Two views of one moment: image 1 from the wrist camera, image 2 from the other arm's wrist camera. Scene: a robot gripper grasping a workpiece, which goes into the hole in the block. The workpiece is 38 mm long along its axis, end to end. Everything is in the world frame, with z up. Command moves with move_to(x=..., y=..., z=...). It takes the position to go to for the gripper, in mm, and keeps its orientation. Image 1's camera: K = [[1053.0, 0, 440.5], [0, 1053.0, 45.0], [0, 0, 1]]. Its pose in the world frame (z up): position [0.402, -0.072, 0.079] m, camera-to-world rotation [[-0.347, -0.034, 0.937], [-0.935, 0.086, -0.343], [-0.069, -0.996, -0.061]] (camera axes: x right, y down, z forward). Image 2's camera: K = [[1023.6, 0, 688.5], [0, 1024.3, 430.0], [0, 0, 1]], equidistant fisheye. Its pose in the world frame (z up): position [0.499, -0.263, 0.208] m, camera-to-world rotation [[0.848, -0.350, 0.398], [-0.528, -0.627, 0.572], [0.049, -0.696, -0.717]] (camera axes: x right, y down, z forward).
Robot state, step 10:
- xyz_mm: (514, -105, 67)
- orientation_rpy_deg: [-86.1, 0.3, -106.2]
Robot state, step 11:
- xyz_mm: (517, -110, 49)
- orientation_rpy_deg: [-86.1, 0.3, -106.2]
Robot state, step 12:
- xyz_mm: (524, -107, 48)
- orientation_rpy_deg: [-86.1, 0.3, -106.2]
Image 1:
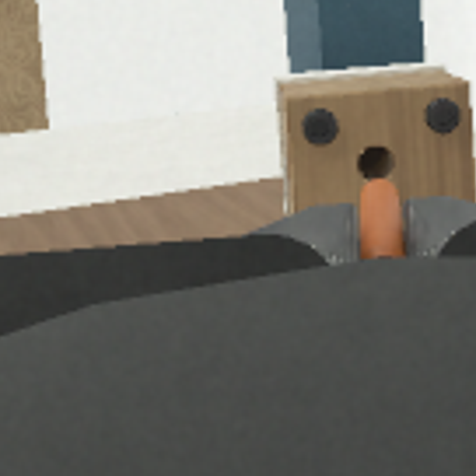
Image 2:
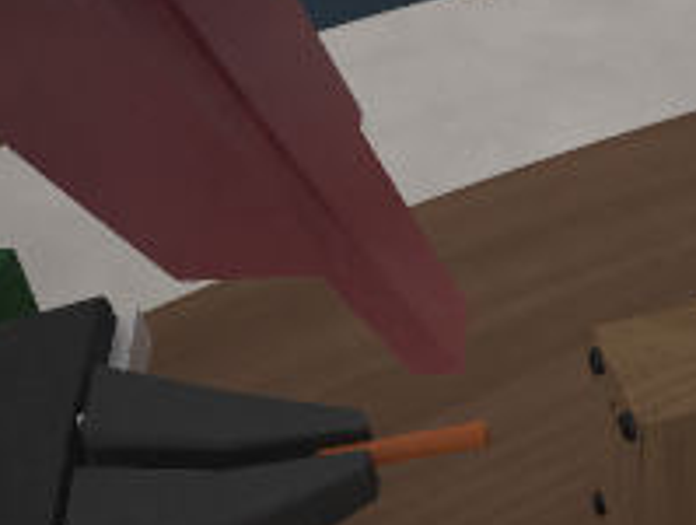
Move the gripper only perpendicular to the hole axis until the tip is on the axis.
move_to(x=523, y=-110, z=48)
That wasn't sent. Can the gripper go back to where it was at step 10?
move_to(x=514, y=-105, z=67)
